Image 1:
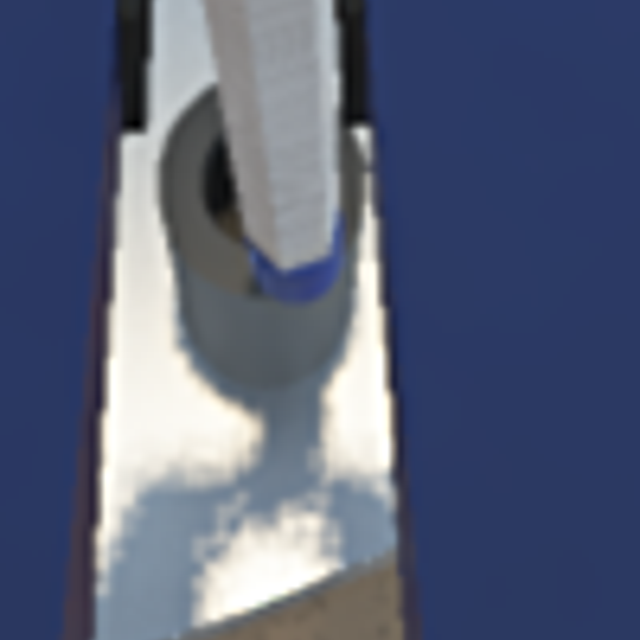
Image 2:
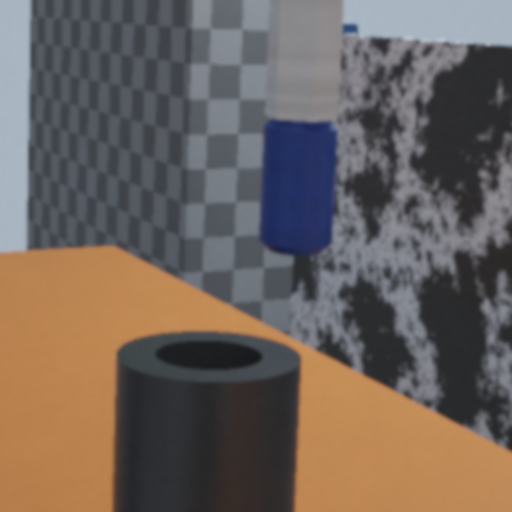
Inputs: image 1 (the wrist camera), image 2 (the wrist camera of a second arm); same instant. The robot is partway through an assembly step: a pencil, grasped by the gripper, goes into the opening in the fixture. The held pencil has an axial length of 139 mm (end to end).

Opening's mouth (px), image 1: [262, 180]
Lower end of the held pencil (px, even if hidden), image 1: [296, 256]
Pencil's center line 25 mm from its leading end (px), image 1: [289, 186]
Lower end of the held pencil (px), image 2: [295, 250]
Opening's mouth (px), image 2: [209, 354]
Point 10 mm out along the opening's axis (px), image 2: [212, 259]
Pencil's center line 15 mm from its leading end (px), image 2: [301, 106]
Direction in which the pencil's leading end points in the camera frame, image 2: [-0.04, 0.99, 0.15]
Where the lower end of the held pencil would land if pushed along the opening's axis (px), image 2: [290, 350]
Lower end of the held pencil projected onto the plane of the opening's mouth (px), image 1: [296, 283]
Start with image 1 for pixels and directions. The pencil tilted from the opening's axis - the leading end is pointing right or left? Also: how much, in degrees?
1 degree right
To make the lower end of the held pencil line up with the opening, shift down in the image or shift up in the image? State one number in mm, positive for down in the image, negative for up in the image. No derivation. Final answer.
-8.4
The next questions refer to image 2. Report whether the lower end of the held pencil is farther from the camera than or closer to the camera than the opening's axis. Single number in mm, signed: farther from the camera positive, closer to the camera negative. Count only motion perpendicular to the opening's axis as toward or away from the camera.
2.7
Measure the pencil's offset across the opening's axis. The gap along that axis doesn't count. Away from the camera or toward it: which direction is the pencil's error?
Away from the camera.
